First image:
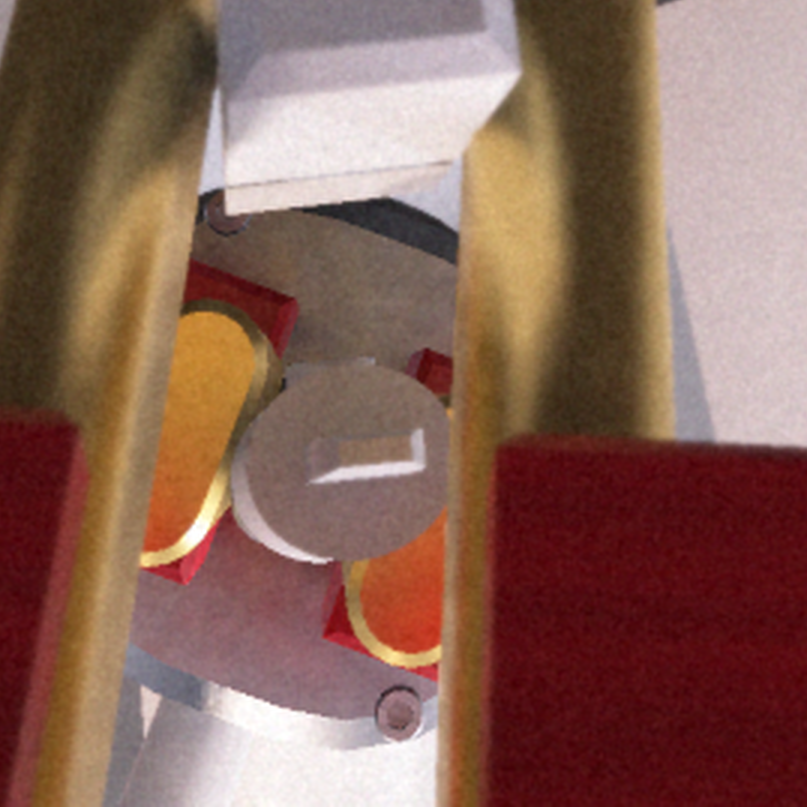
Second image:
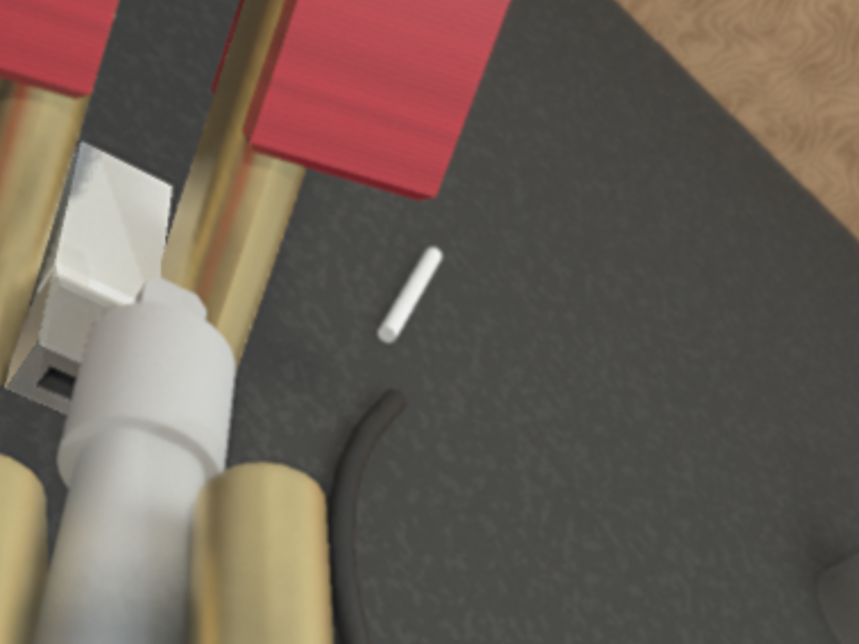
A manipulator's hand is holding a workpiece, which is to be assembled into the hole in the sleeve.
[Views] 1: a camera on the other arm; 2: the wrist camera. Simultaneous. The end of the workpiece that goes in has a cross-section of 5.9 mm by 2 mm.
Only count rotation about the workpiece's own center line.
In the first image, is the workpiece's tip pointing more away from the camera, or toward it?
toward

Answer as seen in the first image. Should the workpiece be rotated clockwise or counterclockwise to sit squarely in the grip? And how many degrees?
clockwise, 24.7 degrees

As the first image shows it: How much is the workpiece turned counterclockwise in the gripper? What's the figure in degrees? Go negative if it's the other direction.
24.7

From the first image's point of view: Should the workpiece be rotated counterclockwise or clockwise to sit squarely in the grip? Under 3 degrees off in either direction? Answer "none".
clockwise

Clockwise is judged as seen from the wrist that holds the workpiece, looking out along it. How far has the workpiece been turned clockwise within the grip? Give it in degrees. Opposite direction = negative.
24.7
